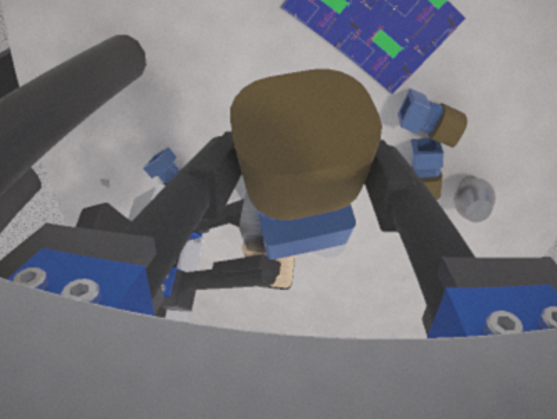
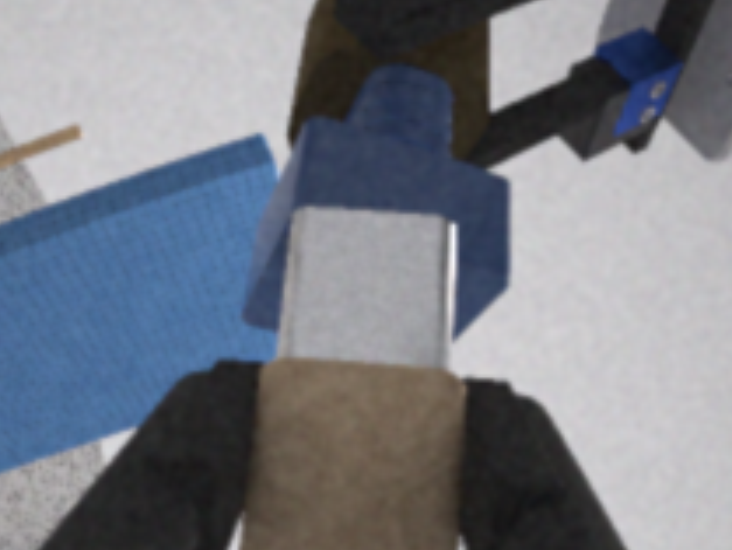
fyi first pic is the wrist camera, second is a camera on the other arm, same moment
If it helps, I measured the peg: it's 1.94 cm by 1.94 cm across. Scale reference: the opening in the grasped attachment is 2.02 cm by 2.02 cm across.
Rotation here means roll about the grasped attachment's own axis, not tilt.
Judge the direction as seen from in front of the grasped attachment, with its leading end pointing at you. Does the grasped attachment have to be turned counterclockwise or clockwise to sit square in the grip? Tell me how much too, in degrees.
16 degrees counterclockwise
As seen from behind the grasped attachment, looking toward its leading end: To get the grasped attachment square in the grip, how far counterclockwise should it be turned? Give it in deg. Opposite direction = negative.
-16
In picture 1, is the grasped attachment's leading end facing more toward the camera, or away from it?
away
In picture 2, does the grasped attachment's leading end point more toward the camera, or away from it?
toward
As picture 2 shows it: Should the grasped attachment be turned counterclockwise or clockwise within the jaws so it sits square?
counterclockwise
